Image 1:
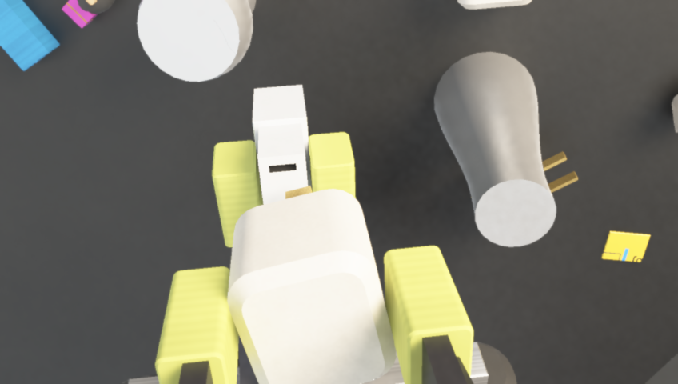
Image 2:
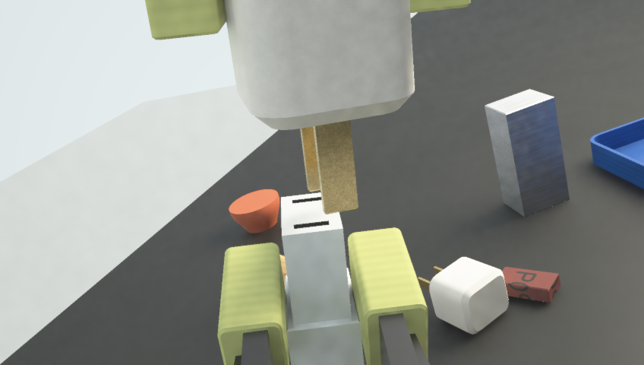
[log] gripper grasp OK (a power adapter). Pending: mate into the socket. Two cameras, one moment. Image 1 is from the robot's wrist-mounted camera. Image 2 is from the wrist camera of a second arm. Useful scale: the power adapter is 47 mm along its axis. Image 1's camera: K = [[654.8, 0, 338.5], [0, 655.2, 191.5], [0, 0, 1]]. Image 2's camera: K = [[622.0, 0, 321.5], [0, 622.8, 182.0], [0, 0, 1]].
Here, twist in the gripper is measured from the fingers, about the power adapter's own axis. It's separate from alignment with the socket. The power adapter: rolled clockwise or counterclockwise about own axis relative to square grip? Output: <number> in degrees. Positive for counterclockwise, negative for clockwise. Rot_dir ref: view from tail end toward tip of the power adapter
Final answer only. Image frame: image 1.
10
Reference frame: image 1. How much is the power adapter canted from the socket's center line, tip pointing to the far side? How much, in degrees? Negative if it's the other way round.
0
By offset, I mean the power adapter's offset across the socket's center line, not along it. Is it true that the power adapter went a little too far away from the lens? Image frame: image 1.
Yes
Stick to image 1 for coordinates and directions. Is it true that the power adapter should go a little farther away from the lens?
No
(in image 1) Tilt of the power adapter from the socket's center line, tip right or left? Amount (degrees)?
0 degrees
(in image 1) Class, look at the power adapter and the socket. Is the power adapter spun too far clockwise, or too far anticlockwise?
anticlockwise
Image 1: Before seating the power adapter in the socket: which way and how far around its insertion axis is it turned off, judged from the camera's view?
counterclockwise 10°
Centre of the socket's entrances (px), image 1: (285, 190)
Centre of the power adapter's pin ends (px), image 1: (305, 212)
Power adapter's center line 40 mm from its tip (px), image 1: (313, 314)
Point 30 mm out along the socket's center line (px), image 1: (288, 258)
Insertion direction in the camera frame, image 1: [-0.10, -0.47, 0.87]
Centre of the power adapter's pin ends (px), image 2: (331, 199)
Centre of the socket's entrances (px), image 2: (309, 211)
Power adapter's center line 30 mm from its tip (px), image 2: (314, 40)
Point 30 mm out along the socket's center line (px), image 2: (292, 61)
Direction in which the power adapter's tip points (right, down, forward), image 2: [0.11, 0.93, 0.34]
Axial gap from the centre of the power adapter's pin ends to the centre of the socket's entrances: 4 mm
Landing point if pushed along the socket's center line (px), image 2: (333, 218)
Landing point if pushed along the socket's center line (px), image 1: (304, 204)
